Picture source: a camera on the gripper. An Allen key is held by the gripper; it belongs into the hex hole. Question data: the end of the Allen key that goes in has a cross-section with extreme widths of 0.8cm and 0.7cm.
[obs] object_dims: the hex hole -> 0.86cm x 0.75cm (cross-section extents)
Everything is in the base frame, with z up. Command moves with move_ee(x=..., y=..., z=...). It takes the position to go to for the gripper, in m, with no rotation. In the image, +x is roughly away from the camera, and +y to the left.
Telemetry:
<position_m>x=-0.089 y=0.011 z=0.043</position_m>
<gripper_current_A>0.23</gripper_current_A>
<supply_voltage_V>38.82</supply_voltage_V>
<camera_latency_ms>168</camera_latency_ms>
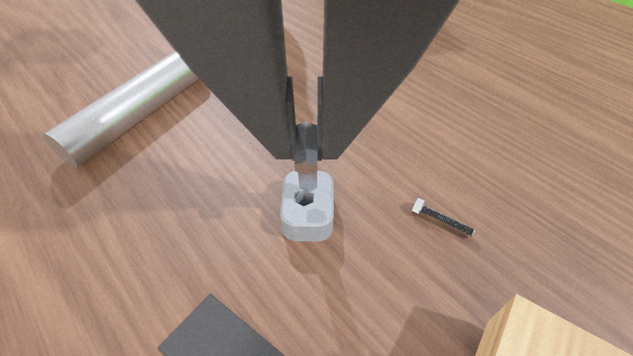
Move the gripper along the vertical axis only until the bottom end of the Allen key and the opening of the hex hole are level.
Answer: move_ee(x=-0.089, y=0.011, z=0.036)
